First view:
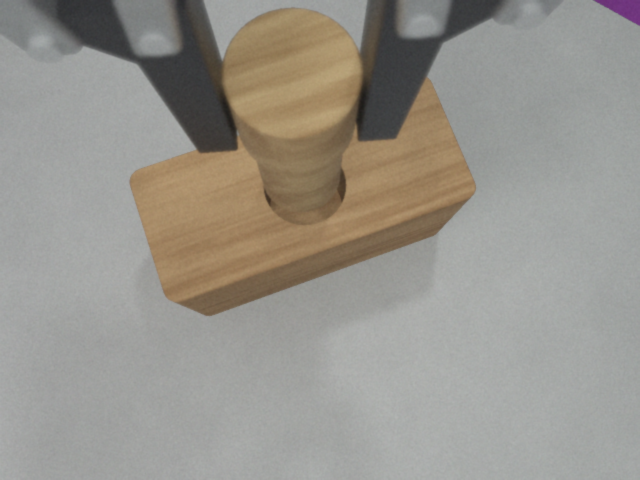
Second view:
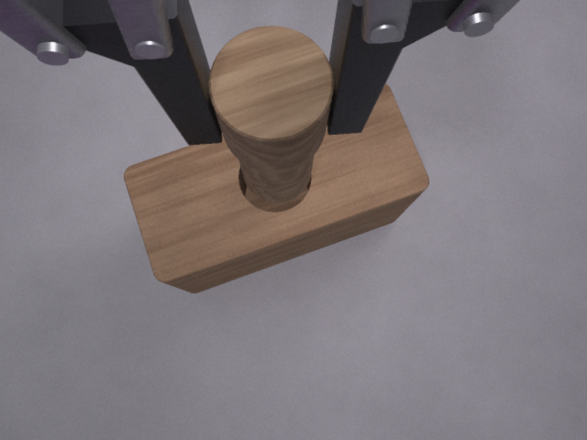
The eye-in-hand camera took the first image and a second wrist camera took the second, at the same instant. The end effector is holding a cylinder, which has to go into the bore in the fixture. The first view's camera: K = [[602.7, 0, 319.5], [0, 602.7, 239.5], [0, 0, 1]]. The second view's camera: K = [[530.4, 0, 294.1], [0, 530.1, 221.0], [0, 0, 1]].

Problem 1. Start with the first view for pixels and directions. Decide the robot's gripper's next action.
It's lined up and straight, so push it straight in.
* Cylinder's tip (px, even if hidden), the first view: (301, 176)
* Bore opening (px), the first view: (304, 184)
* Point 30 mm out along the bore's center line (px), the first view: (303, 151)
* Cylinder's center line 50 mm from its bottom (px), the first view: (295, 106)
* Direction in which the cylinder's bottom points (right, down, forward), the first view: [0.00, 0.20, 0.98]
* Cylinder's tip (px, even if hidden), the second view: (277, 171)
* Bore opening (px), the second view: (275, 176)
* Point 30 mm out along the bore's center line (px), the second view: (272, 148)
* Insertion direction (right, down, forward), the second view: [-0.01, 0.20, 0.98]
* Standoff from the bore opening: 7.3 mm
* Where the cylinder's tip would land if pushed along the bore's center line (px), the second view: (277, 177)
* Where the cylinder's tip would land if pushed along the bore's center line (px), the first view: (301, 184)
